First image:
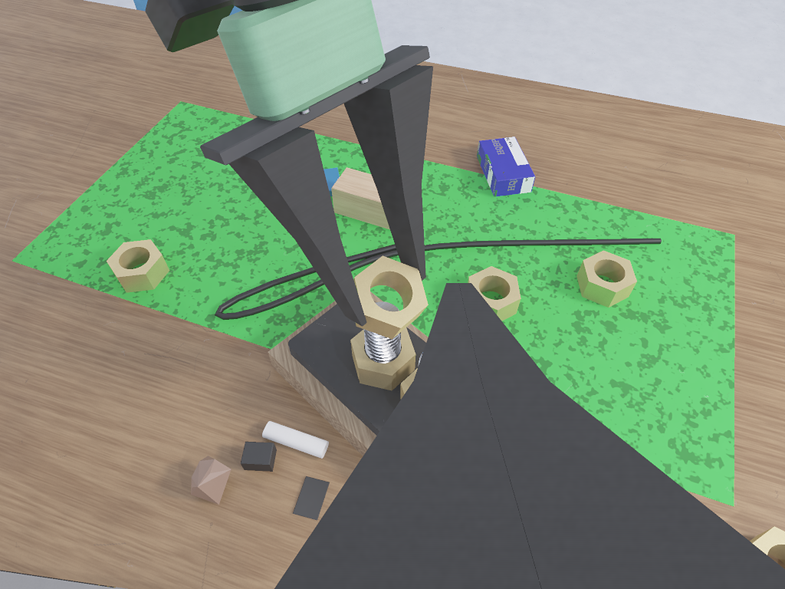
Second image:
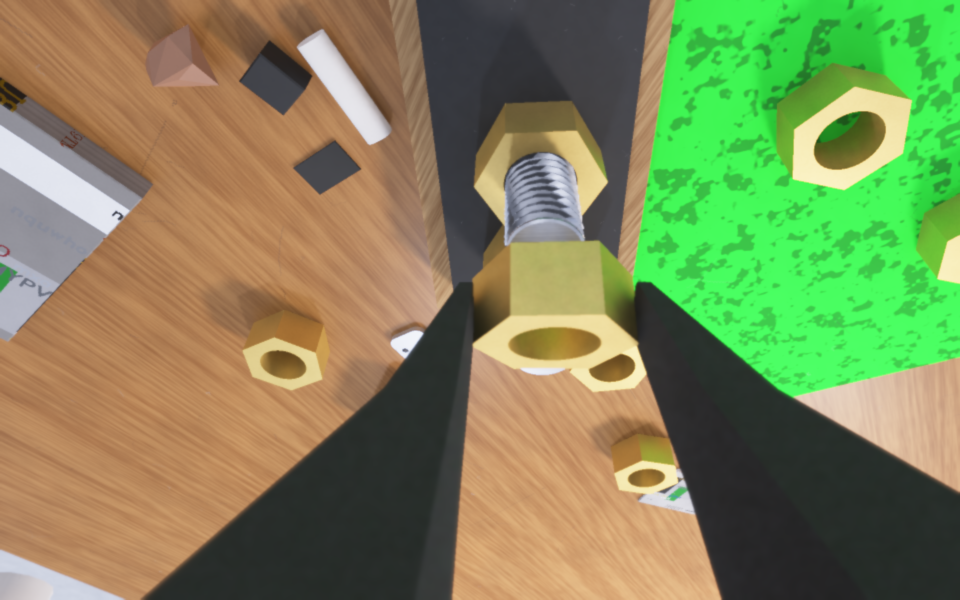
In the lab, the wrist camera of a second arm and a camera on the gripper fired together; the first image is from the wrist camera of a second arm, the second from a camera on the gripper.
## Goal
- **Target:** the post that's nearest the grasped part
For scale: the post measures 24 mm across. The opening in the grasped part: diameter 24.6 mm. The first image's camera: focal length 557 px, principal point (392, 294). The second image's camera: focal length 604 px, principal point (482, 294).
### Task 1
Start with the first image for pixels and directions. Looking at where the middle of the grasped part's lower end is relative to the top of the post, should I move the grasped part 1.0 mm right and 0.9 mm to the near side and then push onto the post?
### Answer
Not yet. That move goes the wrong way. Tilt the grasped part's back end 13° left and 15° to the far side, pivoting on its leading end. Shift the grasped part 1.0 mm left and 0.9 mm to the near side. Then slide it straight on.
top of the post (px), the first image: (382, 316)
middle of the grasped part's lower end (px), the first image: (383, 304)
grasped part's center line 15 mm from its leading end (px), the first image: (389, 294)
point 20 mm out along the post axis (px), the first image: (381, 295)
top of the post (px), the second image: (545, 251)
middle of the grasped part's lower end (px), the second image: (551, 276)
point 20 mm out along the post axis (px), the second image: (548, 300)
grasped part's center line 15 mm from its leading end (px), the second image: (553, 326)
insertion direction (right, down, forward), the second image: [0.03, -0.69, 0.72]
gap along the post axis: 10.6 mm
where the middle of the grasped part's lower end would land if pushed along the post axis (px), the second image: (549, 251)
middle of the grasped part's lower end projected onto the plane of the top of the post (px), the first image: (383, 314)
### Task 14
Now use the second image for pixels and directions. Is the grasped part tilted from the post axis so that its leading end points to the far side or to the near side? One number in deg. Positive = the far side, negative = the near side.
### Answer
-20
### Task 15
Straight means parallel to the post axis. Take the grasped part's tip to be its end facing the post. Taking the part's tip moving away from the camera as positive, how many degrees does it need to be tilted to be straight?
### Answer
20°
